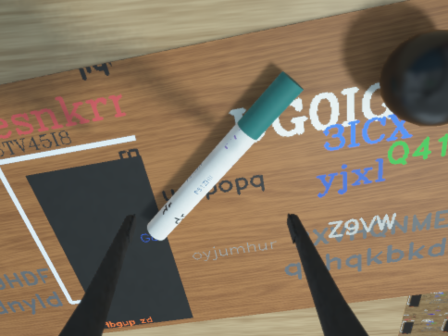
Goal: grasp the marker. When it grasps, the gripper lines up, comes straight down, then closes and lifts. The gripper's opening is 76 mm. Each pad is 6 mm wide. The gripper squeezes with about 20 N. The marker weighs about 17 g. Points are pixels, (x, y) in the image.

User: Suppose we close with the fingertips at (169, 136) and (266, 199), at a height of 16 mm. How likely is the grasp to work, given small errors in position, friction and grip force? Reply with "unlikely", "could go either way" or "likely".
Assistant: unlikely
